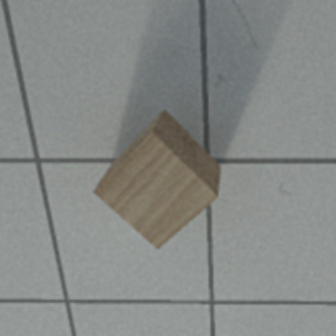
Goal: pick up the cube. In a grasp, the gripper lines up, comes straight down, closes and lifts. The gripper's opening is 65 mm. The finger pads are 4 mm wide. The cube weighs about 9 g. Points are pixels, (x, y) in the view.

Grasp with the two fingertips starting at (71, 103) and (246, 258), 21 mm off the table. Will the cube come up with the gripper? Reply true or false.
true
